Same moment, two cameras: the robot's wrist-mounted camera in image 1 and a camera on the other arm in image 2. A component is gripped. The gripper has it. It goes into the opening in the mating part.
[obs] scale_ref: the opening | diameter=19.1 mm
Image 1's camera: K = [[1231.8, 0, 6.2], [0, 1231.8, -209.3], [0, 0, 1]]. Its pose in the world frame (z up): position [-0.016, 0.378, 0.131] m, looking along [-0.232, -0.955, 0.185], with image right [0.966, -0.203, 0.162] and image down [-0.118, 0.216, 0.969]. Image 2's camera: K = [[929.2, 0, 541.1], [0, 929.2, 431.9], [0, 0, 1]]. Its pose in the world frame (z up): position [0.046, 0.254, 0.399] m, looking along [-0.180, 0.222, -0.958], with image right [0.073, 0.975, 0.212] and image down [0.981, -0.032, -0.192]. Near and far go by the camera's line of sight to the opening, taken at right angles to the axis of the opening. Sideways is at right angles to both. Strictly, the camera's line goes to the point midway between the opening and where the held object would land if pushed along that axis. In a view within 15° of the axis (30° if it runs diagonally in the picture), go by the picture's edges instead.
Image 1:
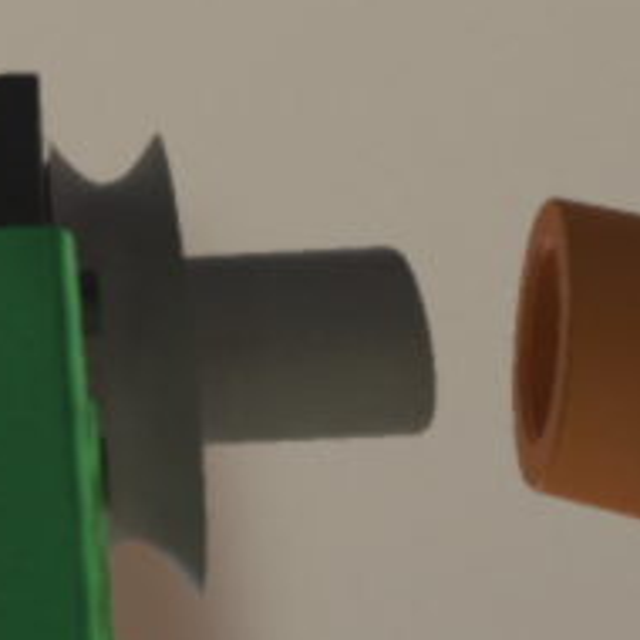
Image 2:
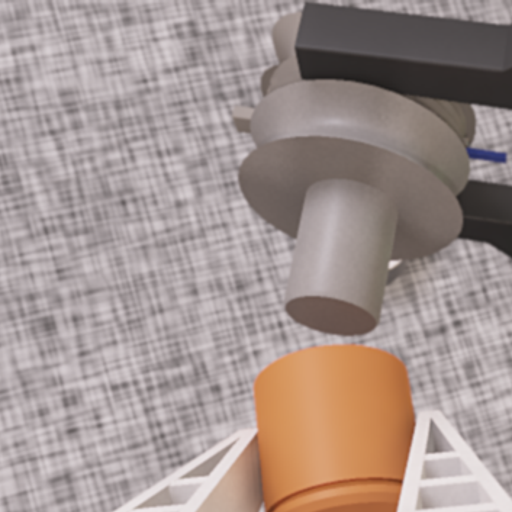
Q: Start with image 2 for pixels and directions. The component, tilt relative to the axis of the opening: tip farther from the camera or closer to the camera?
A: farther
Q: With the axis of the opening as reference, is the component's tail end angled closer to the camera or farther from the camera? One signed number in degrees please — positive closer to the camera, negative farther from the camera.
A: 7
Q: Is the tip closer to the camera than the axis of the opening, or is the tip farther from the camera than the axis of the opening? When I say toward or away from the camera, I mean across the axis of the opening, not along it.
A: closer
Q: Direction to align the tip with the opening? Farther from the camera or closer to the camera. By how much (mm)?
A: farther, 2.6 mm
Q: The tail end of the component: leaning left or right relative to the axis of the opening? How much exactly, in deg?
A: right, 16°
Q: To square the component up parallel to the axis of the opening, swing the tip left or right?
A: right
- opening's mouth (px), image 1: (538, 337)
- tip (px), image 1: (408, 337)
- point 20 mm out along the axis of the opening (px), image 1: (344, 293)
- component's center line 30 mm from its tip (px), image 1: (131, 351)
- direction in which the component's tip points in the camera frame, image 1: [1.00, -0.06, -0.02]
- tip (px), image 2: (331, 316)
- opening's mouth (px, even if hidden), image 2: (332, 381)
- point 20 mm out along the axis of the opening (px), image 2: (320, 293)
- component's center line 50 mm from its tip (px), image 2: (371, 105)
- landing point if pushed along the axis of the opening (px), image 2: (338, 374)
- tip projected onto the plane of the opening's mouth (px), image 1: (535, 367)
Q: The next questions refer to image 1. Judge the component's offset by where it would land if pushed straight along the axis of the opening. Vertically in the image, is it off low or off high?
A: Low
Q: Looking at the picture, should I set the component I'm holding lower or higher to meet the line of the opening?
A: higher
